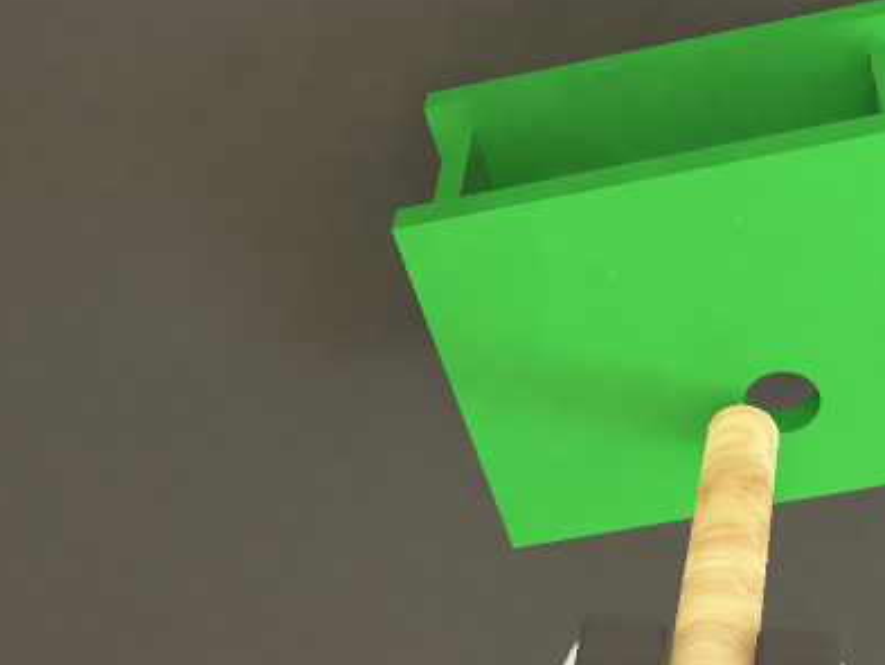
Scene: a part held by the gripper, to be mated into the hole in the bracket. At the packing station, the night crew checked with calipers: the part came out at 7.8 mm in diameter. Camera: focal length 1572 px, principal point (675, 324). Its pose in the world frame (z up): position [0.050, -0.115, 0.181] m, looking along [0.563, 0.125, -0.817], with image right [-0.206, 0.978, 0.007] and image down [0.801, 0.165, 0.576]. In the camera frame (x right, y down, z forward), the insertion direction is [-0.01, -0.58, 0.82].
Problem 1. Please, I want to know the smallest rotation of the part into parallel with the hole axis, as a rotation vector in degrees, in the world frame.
[-8, 4, 0]
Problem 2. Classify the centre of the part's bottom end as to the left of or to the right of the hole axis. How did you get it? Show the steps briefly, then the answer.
Tip at (743, 434), hole at (781, 402)
Gap along the axis ≈ 2.2 mm
Pushed straight in, it lands at (742, 422)
Its miss has a component of 40.7 px left
Scale that way ≈ 9.02 px/mm
Offset = 40.7 / 9.02 = 4.5 mm
Answer: Left
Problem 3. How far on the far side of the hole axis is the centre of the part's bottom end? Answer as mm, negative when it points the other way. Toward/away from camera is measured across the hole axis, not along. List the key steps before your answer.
Tip at (743, 434), hole at (781, 402)
Gap along the axis ≈ 2.2 mm
Pushed straight in, it lands at (742, 422)
Its miss has a component of 15.8 px to the far side
Scale that way ≈ 7.07 px/mm
Offset = 15.8 / 7.07 = 2.2 mm
Answer: 2.2
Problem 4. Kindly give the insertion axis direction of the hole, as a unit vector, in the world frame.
[0.00, 0.00, -1.00]
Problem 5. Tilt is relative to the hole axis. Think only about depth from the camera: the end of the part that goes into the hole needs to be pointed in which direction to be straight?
Toward the camera
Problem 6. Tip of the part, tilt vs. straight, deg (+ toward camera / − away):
-6°
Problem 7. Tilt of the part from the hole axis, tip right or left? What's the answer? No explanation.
Right
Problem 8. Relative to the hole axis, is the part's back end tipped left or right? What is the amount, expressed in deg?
Left, 6°
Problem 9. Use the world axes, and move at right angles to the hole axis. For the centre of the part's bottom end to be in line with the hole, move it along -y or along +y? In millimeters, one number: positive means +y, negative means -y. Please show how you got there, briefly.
Move right ≈ 4.5 mm, along [-0.30, 0.95, 0.00]
Move to the far side ≈ -2.2 mm, along [0.95, 0.30, 0.00]
y: 4.5 × 0.95 + -2.2 × 0.3 = 3.6 mm
Answer: 3.6
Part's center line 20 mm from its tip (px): (728, 546)
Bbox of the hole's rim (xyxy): [742, 371, 820, 433]
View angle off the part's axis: 34°
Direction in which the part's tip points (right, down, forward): [0.11, -0.49, 0.86]
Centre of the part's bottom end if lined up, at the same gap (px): (782, 415)
